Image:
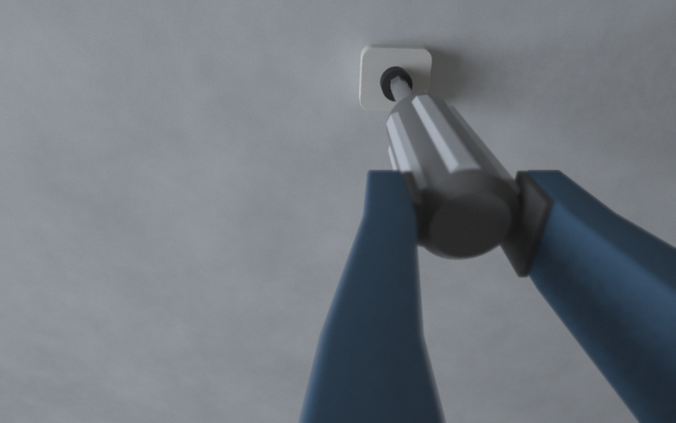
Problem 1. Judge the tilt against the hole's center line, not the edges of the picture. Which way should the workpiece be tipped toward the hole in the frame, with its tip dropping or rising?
dropping
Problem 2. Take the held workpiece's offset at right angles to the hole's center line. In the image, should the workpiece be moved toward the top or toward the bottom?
Bottom
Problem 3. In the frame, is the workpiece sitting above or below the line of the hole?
Above
